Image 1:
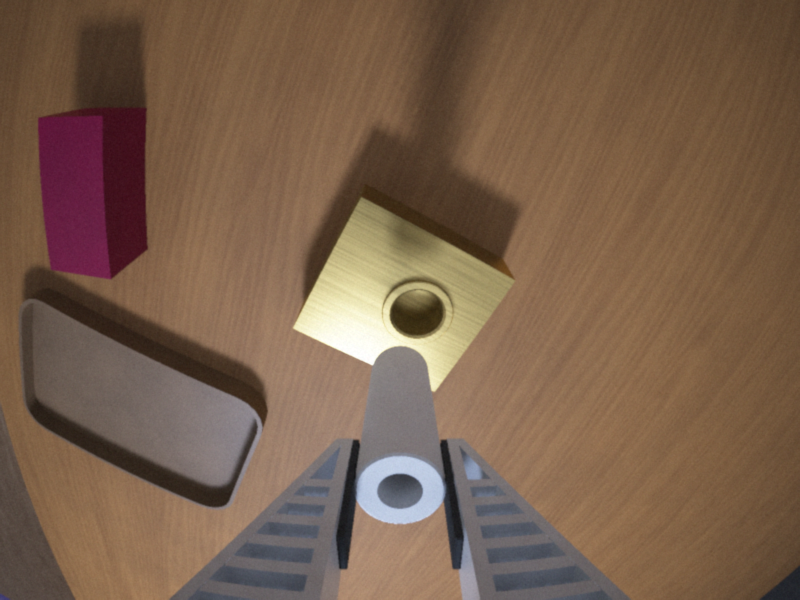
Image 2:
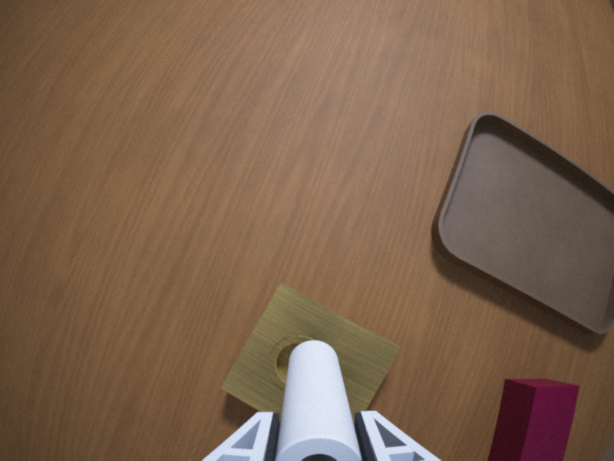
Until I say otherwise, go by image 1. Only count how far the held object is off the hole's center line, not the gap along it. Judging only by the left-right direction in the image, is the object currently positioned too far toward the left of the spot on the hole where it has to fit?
Yes
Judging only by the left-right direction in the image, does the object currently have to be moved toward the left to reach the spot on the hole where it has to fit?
No
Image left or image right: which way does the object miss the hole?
Image left
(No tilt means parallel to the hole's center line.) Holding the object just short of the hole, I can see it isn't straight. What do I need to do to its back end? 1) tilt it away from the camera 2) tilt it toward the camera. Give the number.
1
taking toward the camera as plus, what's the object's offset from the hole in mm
-5 mm
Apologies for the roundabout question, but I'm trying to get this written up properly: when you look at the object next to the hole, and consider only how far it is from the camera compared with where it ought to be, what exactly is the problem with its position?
It's too far from the camera
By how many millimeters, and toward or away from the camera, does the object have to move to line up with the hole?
5 mm toward the camera.
